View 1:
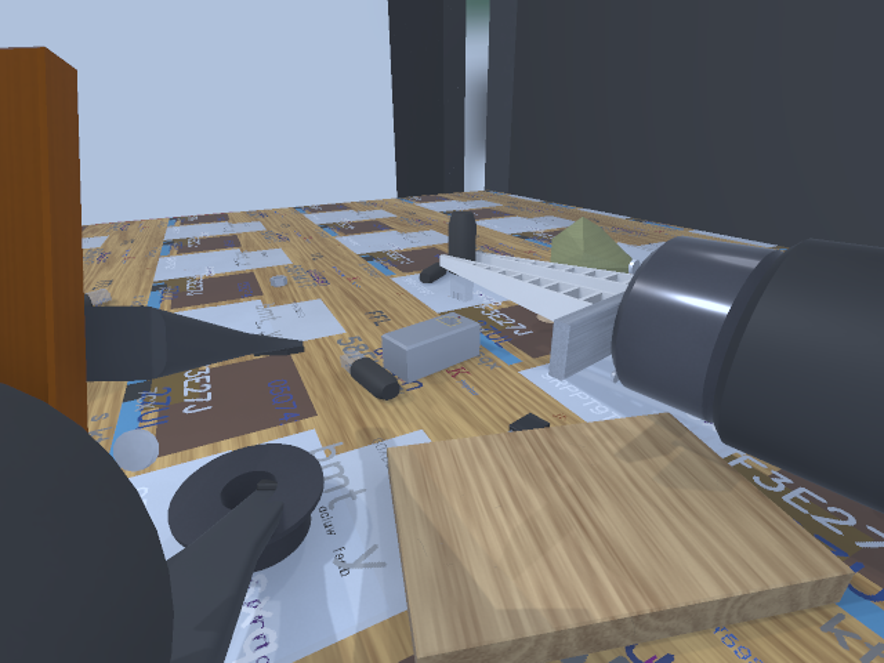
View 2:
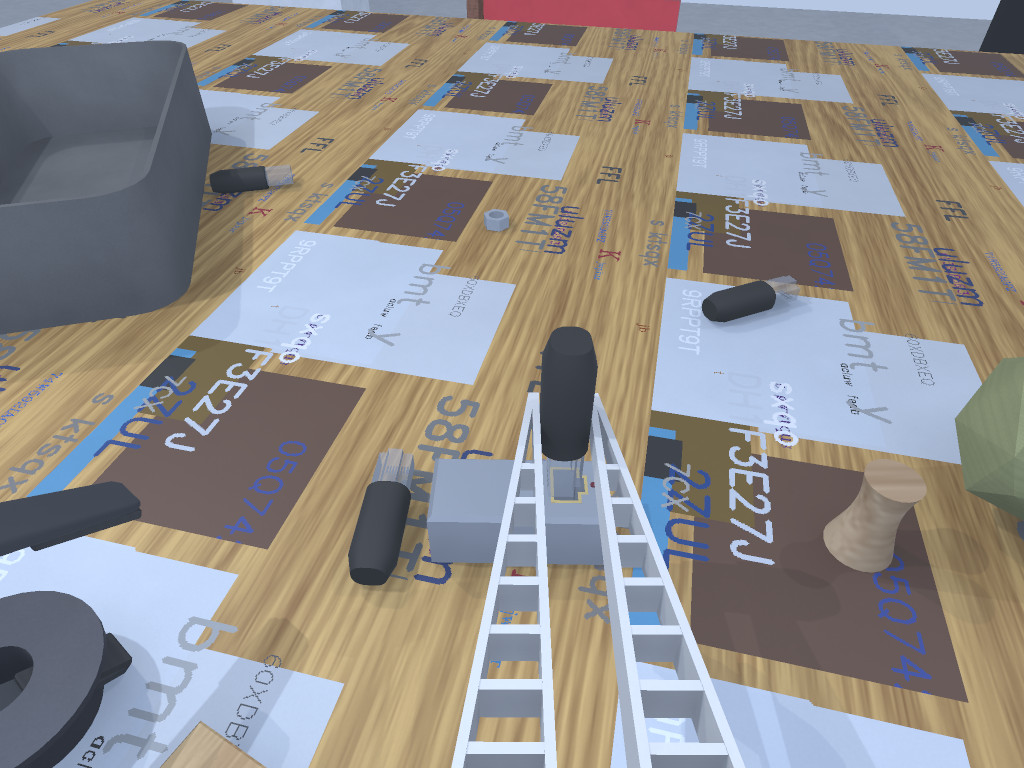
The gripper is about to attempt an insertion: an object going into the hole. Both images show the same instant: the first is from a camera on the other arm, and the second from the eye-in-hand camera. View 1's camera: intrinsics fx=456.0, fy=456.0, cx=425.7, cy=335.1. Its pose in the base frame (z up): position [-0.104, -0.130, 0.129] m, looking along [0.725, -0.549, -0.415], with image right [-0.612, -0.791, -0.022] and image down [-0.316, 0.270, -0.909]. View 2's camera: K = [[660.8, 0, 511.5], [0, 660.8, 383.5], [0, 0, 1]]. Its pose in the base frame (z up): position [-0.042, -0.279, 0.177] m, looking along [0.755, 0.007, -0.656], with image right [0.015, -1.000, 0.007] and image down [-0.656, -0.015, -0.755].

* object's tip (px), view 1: (461, 298)
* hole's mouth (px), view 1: (448, 321)
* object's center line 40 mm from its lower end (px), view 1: (462, 225)
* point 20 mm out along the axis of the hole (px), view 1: (448, 289)
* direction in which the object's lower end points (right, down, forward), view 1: [0.02, 0.91, 0.41]
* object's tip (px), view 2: (559, 480)
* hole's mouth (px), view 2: (565, 484)
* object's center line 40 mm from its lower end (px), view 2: (569, 364)
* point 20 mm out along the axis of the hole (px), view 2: (569, 438)
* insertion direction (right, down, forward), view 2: [-0.01, 0.76, 0.66]
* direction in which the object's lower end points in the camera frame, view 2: [-0.01, 0.76, 0.65]
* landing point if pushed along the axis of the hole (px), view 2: (555, 525)
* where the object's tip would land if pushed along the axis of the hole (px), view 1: (461, 330)

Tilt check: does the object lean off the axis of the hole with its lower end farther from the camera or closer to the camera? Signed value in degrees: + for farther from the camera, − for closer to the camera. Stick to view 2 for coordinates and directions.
0

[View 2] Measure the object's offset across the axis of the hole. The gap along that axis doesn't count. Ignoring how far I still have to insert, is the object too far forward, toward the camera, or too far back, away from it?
It's too far forward.

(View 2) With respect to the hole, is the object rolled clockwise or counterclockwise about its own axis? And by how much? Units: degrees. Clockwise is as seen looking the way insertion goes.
counterclockwise, 1°
